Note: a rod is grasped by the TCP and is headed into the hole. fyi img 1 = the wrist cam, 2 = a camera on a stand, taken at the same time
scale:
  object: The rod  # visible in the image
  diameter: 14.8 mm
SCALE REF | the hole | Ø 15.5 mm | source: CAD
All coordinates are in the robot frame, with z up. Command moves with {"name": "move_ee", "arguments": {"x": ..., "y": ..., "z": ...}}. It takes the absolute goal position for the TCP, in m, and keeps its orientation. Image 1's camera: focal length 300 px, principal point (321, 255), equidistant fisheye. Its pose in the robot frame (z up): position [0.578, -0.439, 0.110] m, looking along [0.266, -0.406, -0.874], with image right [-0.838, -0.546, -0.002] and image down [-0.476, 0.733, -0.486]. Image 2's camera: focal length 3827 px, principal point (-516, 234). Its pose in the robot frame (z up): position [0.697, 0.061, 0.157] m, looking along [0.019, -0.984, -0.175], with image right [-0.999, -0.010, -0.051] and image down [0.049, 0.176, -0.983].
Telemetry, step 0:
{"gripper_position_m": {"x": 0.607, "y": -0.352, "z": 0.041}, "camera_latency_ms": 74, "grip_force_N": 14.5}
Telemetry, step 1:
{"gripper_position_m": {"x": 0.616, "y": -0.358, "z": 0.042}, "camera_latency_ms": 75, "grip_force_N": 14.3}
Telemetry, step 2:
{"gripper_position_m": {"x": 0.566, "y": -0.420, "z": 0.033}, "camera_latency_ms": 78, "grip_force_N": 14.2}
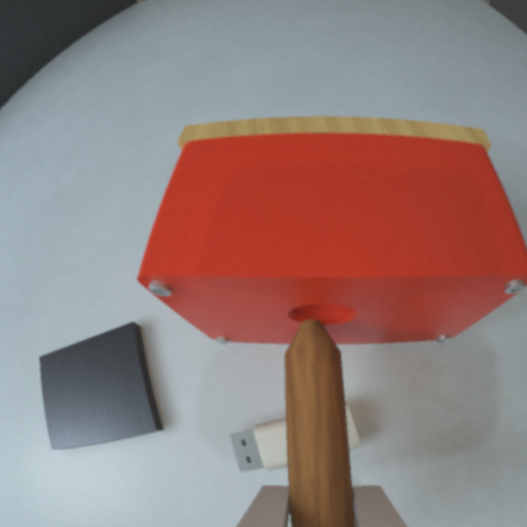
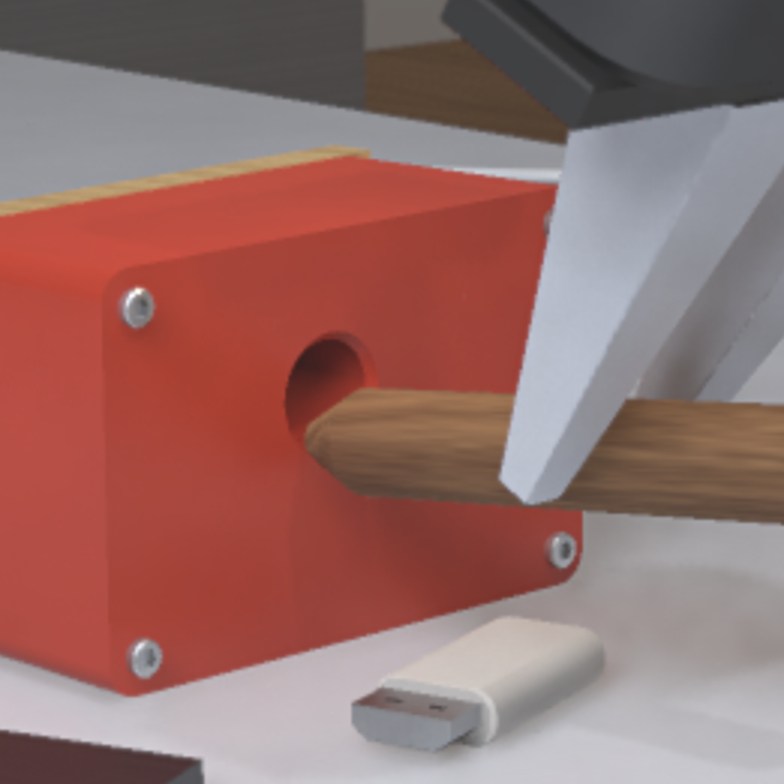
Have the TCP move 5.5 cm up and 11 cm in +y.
{"name": "move_ee", "arguments": {"x": 0.566, "y": -0.310, "z": 0.088}}
